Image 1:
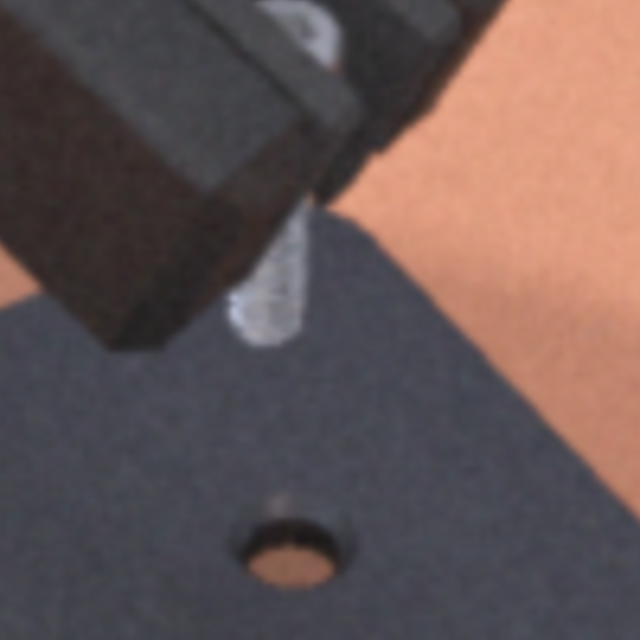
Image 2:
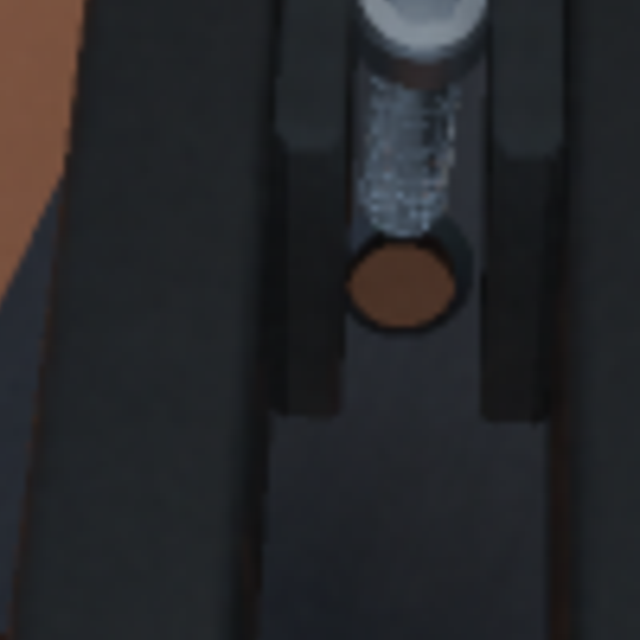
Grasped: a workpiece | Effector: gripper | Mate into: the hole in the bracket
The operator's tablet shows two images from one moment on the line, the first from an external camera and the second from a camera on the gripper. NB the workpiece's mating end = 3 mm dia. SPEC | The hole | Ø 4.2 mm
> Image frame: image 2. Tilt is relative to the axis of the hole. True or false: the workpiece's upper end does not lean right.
false
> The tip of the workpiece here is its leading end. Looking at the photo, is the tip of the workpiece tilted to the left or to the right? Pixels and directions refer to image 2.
To the left.
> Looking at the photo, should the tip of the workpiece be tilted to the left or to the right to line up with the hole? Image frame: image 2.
To the right.
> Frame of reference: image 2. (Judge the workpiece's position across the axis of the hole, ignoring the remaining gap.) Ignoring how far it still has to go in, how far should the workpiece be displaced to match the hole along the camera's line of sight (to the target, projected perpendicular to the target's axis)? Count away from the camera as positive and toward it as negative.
+2 mm
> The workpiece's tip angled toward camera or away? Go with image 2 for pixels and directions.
toward
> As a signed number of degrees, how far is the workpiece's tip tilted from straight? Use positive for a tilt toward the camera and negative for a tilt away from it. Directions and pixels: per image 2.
+2°
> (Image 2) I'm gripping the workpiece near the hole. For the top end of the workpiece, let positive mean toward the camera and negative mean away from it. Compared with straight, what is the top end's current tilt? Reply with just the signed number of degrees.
-2
